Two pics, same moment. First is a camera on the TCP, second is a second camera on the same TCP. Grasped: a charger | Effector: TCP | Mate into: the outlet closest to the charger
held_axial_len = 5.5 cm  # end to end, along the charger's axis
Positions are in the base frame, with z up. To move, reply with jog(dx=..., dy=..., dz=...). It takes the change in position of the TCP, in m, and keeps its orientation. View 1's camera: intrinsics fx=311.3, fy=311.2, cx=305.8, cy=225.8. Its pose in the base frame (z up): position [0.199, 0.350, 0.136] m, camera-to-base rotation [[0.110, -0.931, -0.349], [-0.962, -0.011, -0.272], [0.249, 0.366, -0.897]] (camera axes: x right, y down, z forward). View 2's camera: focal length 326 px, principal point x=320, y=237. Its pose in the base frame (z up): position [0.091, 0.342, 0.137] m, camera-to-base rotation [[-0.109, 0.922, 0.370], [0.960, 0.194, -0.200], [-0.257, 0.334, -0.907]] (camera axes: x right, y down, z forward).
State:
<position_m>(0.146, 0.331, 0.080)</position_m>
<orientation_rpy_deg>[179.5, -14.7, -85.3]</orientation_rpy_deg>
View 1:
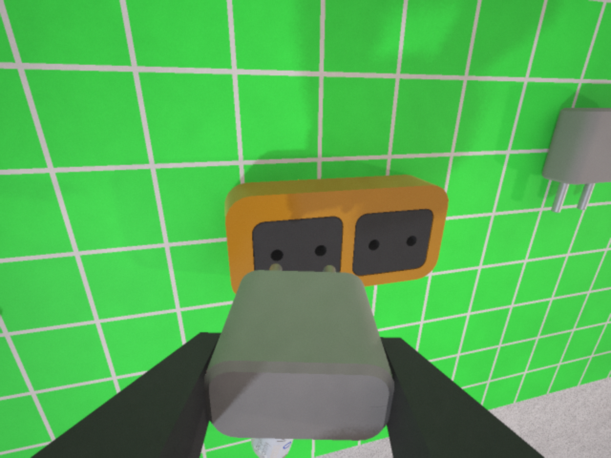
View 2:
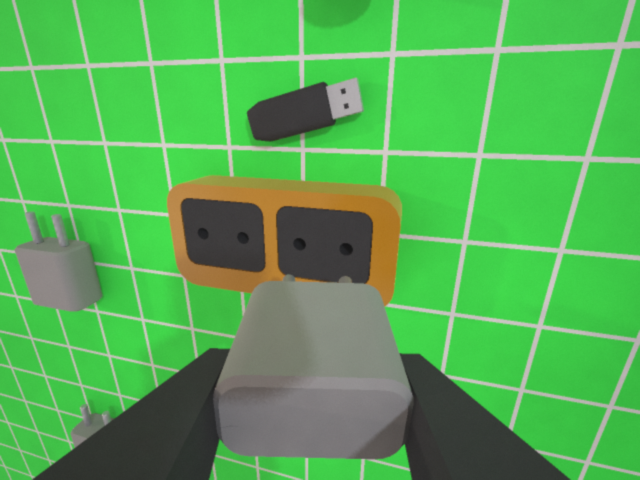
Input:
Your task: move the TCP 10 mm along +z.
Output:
jog(dx=0.000, dy=0.000, dz=0.010)
